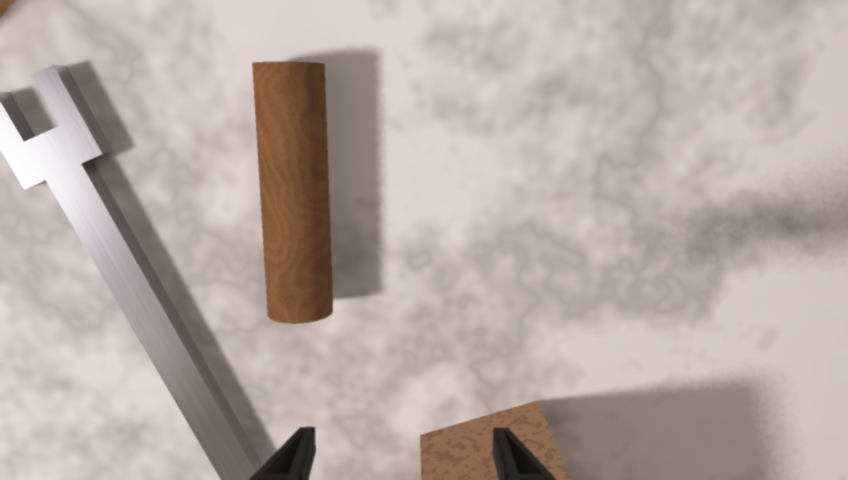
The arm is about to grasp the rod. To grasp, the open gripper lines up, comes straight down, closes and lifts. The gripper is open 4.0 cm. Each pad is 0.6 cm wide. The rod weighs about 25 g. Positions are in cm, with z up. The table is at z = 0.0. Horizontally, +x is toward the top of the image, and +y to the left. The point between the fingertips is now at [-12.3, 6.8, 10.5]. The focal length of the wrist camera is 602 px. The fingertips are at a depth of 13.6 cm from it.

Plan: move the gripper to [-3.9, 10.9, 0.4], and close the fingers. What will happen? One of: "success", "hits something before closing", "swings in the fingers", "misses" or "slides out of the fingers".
success

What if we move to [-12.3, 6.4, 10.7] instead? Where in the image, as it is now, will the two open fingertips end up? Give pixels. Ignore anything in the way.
[332, 442] and [511, 442]

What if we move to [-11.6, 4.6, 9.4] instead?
[412, 387] and [577, 388]
